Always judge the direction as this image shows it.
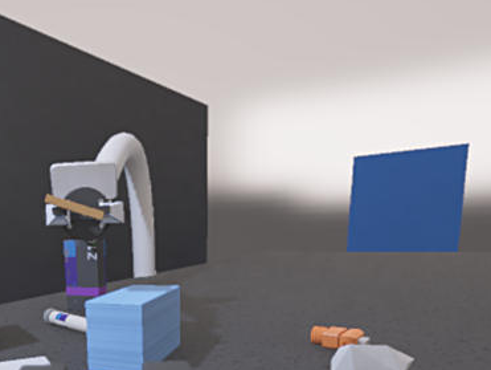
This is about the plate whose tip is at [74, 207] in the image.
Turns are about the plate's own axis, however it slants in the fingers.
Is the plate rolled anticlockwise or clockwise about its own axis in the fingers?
Clockwise

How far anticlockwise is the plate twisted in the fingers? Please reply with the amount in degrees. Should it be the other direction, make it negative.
-19
